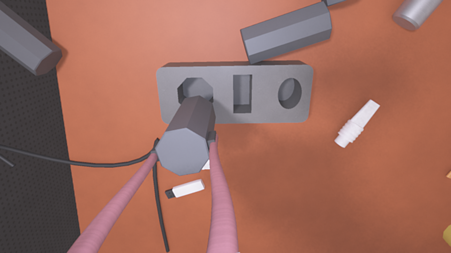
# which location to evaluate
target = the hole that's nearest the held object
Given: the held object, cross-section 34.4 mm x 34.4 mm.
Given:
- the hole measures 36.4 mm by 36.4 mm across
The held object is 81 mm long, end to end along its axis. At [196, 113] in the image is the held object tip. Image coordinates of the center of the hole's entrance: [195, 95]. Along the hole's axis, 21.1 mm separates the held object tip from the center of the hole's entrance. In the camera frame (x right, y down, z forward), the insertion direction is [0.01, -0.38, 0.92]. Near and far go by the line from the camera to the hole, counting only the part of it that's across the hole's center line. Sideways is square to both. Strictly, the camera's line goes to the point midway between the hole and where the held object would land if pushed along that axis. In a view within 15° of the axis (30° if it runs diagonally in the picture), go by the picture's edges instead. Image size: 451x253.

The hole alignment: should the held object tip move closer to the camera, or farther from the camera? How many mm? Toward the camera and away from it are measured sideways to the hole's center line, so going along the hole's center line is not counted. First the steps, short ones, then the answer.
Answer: Tip at [196, 113], hole at [195, 95]
Gap along the axis ≈ 21.1 mm
Pushed straight in, it lands at [199, 106]
Its miss has a component of 9.0 px farther from the camera
Scale that way ≈ 0.92 px/mm
Offset = 9.0 / 0.92 = 9.8 mm
=> Closer, 9.8 mm

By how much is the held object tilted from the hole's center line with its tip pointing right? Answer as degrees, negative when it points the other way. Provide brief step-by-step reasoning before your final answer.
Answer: Tip at [196, 113]
50 mm back along its center line: [189, 134]
If it were straight, that would be at [189, 134]
The difference has a component of 0.0 px left
At about 1.29 px/mm, that's 0.0 / 1.29 = 0.0 mm
Its tail end leans asin(0.0 / 50) = 0° that way
=> 0

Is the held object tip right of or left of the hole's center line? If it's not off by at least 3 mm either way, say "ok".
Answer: Right

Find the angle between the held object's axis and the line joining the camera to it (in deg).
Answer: 21°

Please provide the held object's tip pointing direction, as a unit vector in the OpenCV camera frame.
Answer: [0.01, -0.38, 0.92]

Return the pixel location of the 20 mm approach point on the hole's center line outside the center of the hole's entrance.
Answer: [192, 100]
